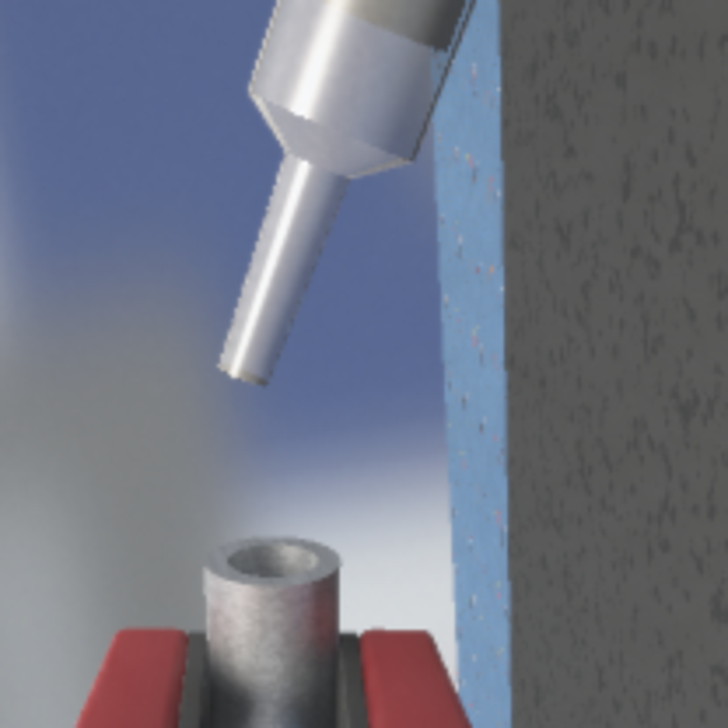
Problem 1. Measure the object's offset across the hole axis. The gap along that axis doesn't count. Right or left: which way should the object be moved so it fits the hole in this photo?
right
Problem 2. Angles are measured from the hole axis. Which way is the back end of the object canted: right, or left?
It's canted right.
